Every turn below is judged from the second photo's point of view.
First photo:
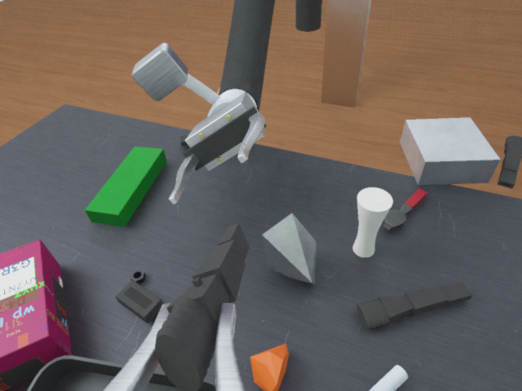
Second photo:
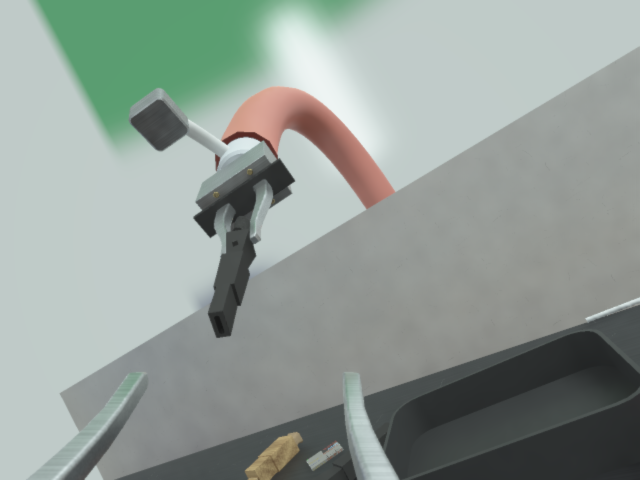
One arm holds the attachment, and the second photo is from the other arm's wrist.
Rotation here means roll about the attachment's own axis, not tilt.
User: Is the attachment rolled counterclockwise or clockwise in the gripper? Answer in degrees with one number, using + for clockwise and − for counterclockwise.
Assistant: 23

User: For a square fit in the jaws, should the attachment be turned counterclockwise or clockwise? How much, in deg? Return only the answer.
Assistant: 23 degrees counterclockwise
